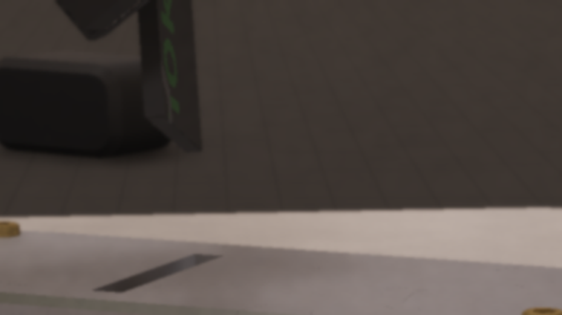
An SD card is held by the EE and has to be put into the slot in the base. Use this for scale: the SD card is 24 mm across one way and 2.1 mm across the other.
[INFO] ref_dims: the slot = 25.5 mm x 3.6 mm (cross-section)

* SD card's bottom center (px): (175, 135)
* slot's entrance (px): (159, 272)
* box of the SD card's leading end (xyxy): [144, 117, 202, 153]
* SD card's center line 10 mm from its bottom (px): (168, 46)
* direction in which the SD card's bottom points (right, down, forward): [0.08, 1.00, -0.03]
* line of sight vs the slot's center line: 80°
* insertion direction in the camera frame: [-0.03, 0.97, 0.24]
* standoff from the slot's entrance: 1.50 cm
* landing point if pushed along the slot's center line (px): (178, 270)
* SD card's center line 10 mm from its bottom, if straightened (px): (172, 44)

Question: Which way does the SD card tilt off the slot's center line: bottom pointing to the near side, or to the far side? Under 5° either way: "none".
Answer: near side

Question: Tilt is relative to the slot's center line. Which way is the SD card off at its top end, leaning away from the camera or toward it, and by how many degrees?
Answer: Away from the camera, 17°

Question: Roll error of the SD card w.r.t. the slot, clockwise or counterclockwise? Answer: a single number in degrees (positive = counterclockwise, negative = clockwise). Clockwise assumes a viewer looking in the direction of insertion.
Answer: 16

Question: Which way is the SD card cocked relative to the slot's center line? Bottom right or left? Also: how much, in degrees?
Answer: right, 2°

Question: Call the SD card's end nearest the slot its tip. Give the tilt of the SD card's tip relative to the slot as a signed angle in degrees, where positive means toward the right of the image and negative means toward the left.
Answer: +2°

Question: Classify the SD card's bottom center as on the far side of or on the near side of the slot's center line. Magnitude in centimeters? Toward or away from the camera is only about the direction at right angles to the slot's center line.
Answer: far side, 0.13 cm
